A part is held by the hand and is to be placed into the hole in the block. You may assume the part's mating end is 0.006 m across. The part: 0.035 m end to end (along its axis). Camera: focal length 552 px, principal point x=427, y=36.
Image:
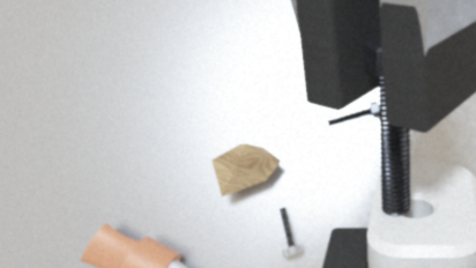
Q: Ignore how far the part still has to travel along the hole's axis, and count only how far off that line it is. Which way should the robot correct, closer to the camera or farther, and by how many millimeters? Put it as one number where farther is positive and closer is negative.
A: +1.4 mm
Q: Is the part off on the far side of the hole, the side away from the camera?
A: No
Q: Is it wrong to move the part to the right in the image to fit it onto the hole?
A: No
